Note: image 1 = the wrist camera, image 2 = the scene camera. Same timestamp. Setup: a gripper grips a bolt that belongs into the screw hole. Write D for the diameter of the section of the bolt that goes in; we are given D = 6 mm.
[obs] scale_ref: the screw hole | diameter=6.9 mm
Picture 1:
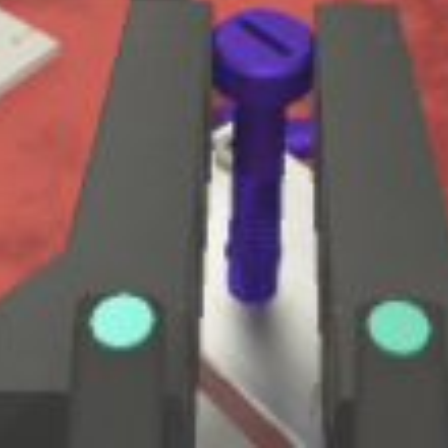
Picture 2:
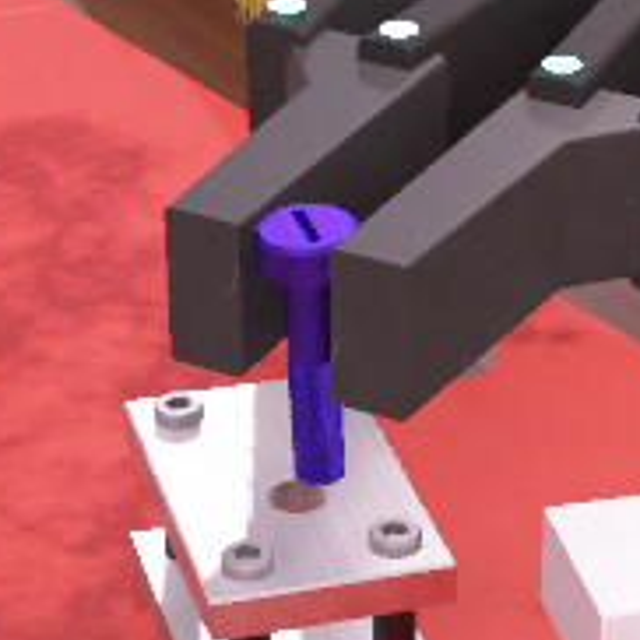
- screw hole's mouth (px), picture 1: (253, 251)
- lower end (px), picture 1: (252, 285)
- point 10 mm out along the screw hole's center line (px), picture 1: (254, 176)
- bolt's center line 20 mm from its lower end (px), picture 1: (259, 127)
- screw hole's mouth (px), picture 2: (297, 496)
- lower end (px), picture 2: (319, 473)
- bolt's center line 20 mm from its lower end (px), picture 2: (311, 316)
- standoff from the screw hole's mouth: 0 mm
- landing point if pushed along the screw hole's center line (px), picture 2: (319, 475)
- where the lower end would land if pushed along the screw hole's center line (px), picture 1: (252, 287)

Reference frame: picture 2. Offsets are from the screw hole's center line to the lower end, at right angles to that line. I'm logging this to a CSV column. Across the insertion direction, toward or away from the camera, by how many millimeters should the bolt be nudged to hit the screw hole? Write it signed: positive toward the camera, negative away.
4

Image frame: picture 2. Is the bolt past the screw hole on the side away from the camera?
Yes

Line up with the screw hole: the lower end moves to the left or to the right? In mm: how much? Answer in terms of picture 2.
left, 3 mm

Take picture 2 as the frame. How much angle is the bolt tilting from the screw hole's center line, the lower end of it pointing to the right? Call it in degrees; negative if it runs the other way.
+2

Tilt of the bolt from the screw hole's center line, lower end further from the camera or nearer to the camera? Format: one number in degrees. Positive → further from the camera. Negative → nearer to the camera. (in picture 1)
-1
